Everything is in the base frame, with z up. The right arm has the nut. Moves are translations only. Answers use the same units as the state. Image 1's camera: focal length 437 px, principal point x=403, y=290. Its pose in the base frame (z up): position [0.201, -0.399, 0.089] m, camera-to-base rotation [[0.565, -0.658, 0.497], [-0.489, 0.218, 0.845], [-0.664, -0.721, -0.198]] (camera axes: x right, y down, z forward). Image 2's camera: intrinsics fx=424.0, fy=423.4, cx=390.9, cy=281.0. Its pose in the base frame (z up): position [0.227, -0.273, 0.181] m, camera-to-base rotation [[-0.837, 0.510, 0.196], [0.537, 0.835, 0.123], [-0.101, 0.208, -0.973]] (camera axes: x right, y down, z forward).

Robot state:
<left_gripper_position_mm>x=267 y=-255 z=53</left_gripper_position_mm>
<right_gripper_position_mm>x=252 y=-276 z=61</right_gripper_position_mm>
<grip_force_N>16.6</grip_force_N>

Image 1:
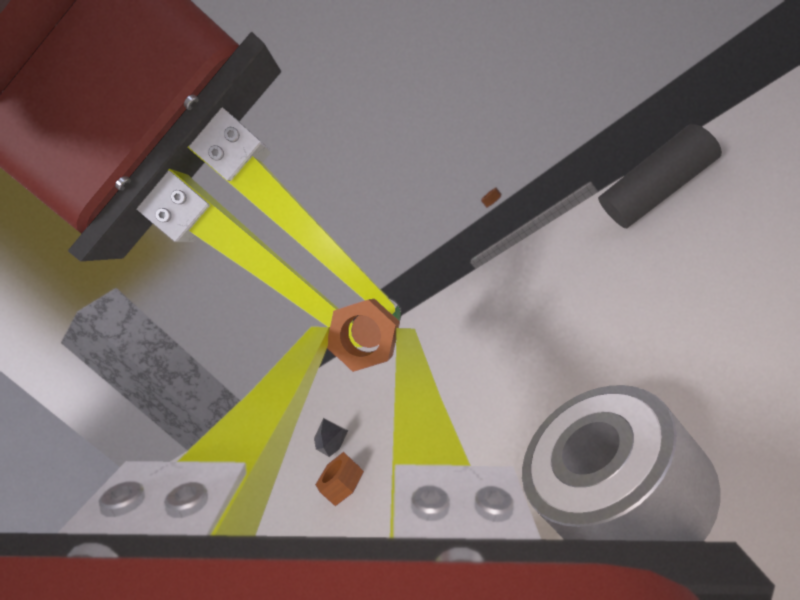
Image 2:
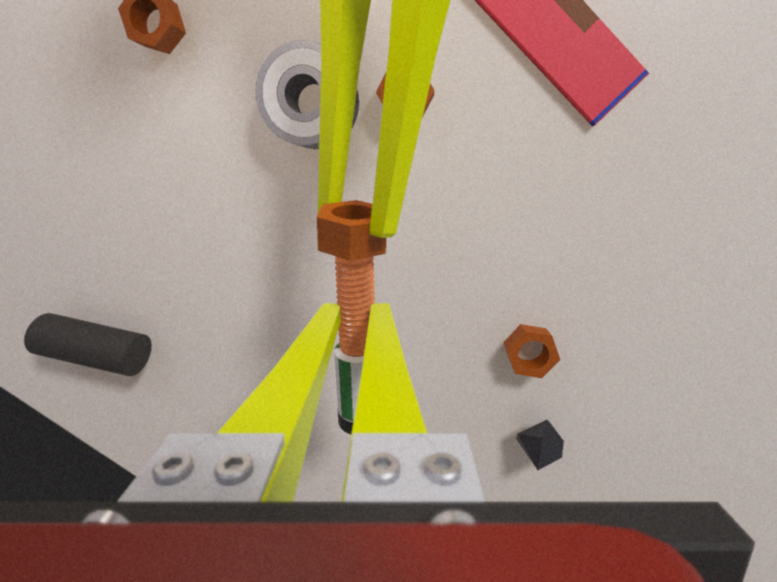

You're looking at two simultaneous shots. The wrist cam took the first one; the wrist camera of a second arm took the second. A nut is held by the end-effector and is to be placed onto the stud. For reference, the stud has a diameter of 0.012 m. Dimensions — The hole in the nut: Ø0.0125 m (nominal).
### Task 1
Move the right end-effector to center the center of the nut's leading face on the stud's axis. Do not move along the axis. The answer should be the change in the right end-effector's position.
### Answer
x=0 y=0 z=0
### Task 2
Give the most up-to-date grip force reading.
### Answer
16.6 N
